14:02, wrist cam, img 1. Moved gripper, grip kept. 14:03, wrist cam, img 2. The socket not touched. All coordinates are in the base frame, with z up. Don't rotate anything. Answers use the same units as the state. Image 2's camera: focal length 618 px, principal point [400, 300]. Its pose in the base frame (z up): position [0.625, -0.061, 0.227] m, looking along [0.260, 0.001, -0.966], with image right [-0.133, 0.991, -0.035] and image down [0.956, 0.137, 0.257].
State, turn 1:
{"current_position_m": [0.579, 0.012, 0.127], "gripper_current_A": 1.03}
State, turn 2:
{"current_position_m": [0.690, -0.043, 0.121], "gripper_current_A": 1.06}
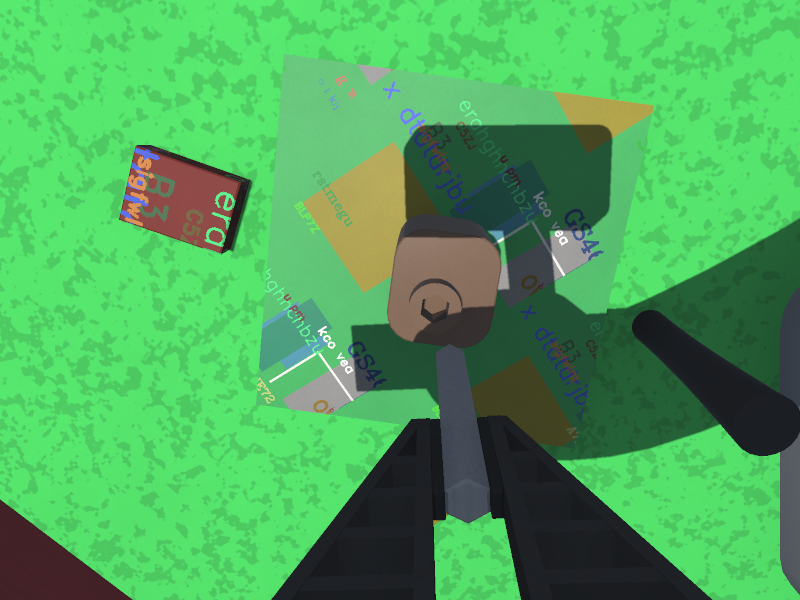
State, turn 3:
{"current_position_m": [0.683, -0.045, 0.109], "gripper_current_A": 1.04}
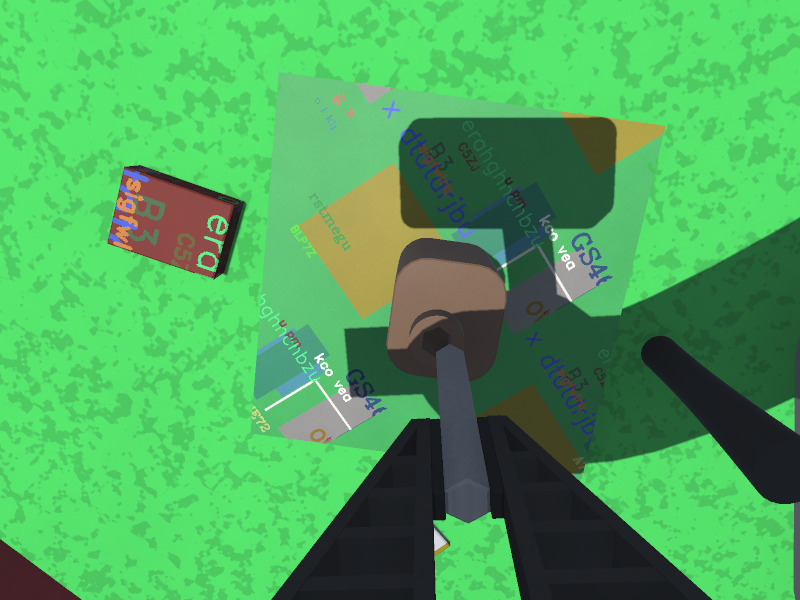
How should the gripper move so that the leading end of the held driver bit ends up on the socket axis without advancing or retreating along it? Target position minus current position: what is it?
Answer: [0.000, -0.003, 0.000]
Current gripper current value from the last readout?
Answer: 1.04 A
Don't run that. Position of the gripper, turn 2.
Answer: [0.690, -0.043, 0.121]
